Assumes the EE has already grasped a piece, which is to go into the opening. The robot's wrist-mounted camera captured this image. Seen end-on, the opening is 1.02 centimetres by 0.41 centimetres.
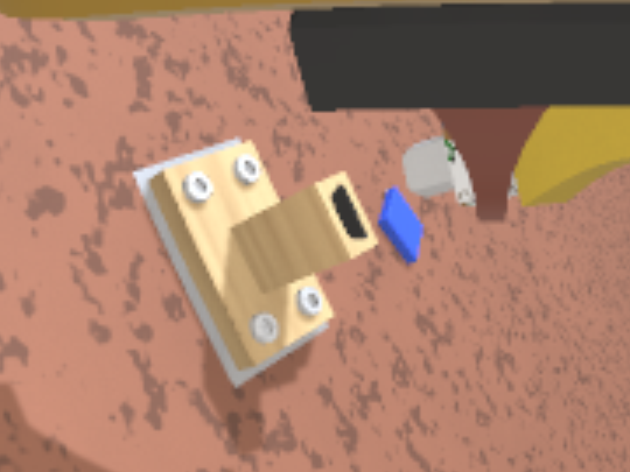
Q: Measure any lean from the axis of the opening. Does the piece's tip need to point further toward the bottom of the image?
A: Yes

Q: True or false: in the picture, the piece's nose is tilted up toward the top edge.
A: True

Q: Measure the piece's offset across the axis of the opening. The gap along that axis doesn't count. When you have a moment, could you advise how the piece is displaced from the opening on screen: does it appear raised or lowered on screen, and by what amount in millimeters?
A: Raised, 2 mm

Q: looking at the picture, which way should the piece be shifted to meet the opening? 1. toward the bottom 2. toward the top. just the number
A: 1

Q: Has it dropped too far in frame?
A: No

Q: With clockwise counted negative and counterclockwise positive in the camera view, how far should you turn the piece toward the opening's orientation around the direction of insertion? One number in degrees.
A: +15°

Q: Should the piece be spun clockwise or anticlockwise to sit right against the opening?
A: anticlockwise

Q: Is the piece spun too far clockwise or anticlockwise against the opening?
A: clockwise
